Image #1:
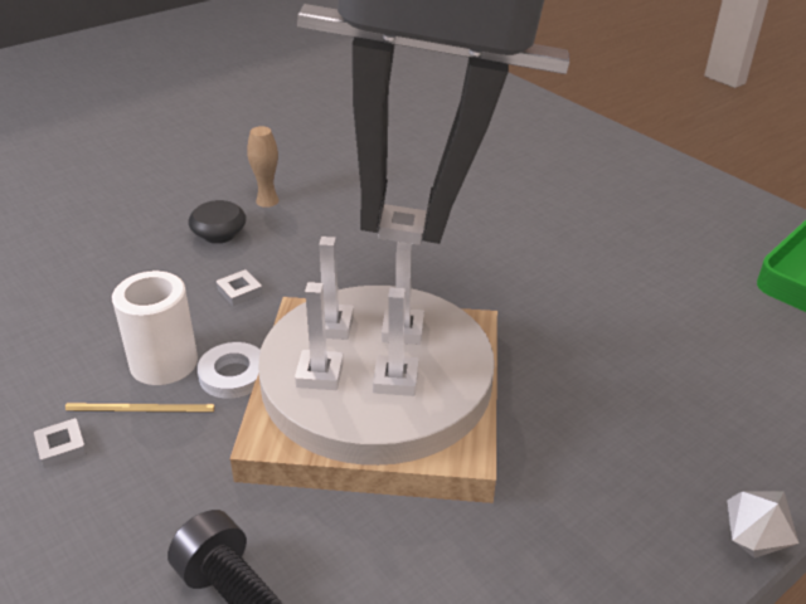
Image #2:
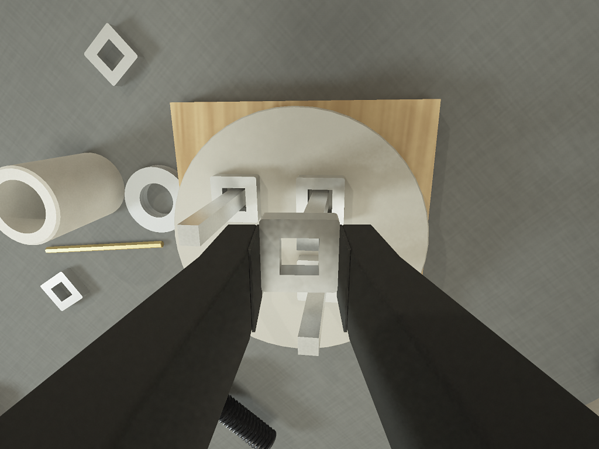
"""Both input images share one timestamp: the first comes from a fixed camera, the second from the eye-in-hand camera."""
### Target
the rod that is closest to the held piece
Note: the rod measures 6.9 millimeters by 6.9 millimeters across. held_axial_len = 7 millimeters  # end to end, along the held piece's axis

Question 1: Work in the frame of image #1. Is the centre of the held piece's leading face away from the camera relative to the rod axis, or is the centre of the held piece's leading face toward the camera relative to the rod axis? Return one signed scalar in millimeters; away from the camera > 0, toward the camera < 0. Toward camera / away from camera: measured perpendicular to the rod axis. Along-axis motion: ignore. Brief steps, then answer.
Image #1: leading end at (401, 230), rod at (404, 245)
Image #2: leading end at (299, 247), rod at (307, 240)
Let g be the gap along the axis, d the offset away from image #1's camera, and s the offset to the right in image #1
s ≈ -1.3 mm
In image #1 it looks 7.2 mm out along the axis: 0.82 g + 0.57 d = 7.2
In image #2 it looks 2.7 mm out along the axis: 0.36 g - 0.87 d - 0.34 s = 2.7
Solving: g = 8.2 mm, d = 0.8 mm
Answer: 0.8
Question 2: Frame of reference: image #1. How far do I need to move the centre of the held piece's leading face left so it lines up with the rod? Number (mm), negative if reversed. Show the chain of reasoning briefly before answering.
Leading end at (401, 230), rod at (404, 245)
Gap along the axis ≈ 8.2 mm
Pushed straight on, it lands at (401, 244)
Its miss has a component of 2.7 px left
Scale that way ≈ 2.08 px/mm
Offset = 2.7 / 2.08 = 1.3 mm
Answer: -1.3
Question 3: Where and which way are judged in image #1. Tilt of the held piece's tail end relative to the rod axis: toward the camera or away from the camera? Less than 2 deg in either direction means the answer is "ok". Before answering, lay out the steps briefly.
If it were straight, the held piece would be seen about 57° from end-on
It's seen about 57° from end-on
Its tail end leans 57 - 57 = 0°
Answer: ok
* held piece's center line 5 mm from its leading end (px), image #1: (402, 221)
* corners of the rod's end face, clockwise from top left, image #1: (397, 241), (411, 242), (410, 250), (396, 249)
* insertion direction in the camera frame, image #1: [-0.01, 0.79, 0.61]
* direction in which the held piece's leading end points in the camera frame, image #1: [-0.11, 0.78, 0.61]
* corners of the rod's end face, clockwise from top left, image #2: (296, 228), (319, 229), (319, 251), (296, 250)
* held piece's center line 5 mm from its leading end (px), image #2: (299, 254)
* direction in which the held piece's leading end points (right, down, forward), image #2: [0.02, -0.30, 0.95]
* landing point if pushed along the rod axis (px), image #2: (303, 237)
